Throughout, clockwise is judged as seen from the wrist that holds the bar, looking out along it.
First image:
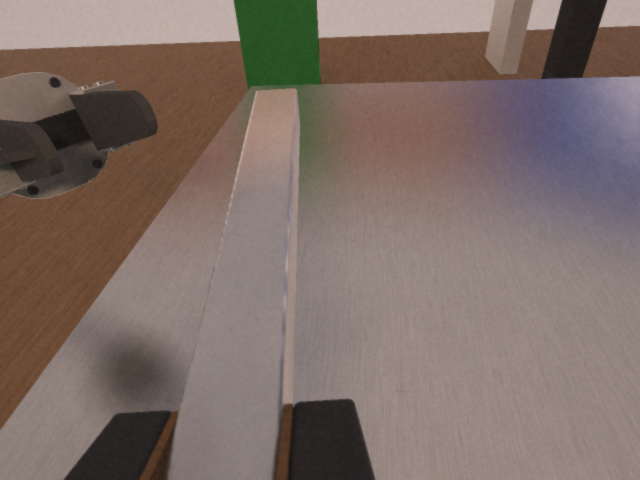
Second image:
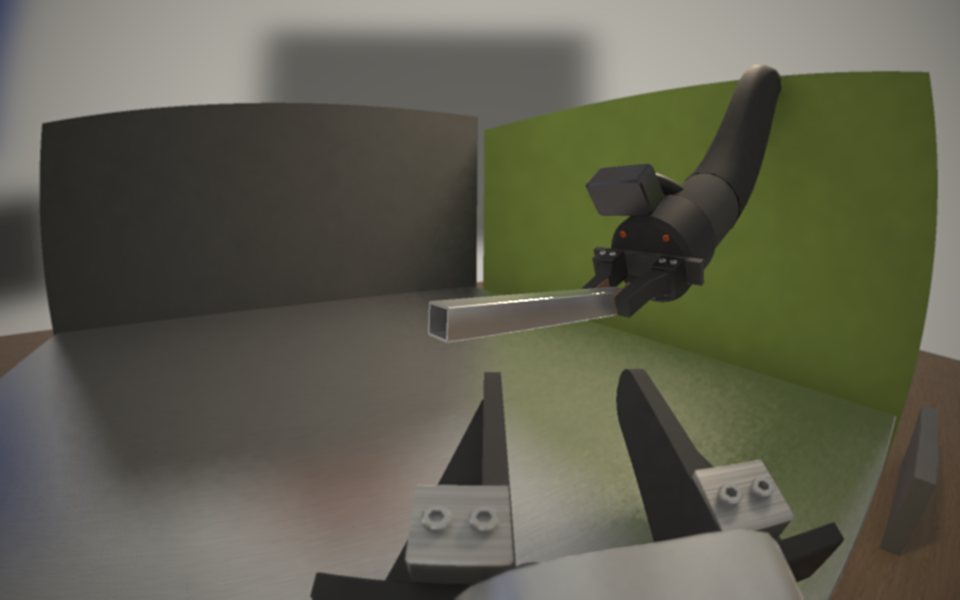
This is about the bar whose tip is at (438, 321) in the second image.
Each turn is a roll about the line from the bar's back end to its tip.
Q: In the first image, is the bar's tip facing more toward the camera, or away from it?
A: away
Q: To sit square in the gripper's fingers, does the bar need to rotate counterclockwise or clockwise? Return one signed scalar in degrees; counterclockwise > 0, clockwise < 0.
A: 0
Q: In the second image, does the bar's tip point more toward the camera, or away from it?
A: toward
